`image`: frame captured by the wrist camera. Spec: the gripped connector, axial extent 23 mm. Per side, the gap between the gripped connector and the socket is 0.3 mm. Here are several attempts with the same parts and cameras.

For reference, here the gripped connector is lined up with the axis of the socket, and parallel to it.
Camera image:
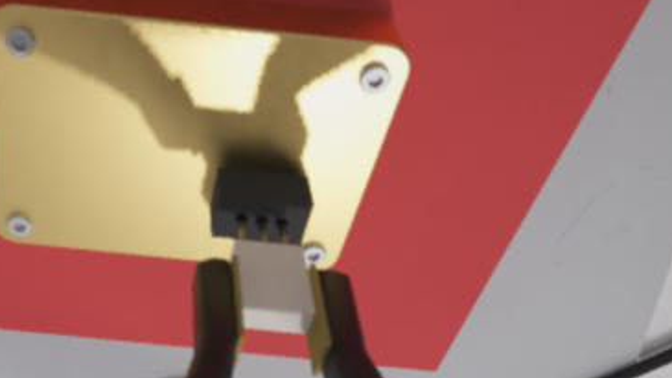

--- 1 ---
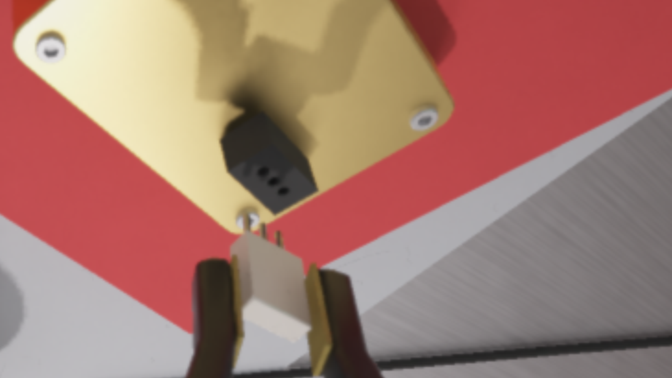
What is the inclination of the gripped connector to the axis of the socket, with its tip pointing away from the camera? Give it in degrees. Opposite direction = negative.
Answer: 12
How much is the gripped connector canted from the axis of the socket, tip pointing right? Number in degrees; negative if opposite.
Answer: 4
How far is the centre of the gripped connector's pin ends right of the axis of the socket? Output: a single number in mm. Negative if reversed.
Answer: -3.8
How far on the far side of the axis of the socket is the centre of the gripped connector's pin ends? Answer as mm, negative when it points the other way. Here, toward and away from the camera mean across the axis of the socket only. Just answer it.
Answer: 1.4

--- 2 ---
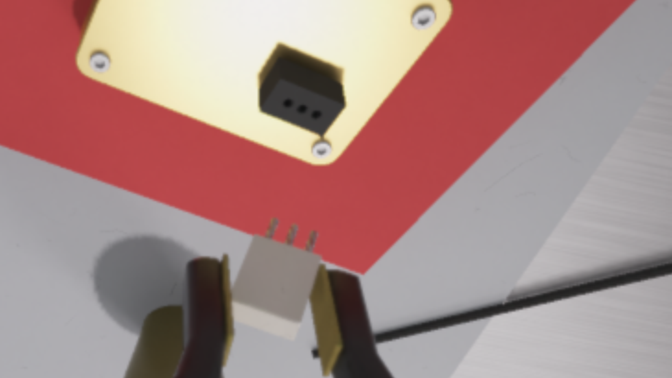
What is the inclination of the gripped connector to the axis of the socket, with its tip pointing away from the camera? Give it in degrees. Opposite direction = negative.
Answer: 8
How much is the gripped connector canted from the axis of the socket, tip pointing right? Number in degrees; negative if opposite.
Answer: 15
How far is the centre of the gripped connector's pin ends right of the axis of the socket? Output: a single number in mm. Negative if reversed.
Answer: -3.5
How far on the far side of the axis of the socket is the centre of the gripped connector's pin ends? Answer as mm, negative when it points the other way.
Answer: -9.4

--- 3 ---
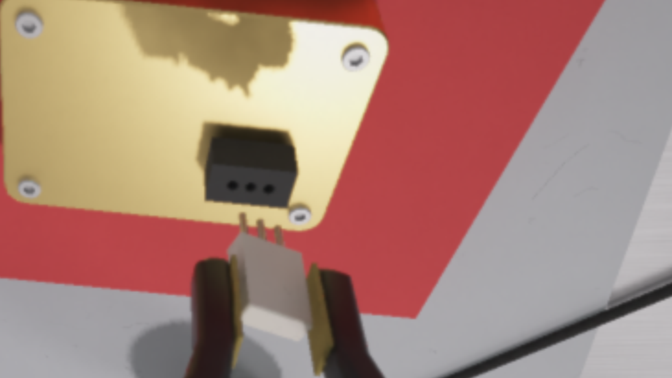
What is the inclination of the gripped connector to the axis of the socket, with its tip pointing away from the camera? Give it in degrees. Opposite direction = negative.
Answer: 1
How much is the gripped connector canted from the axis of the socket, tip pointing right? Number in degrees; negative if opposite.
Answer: -2
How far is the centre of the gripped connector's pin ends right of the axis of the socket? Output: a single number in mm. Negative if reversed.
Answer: 1.1
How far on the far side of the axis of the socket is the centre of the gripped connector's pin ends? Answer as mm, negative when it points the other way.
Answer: -5.4
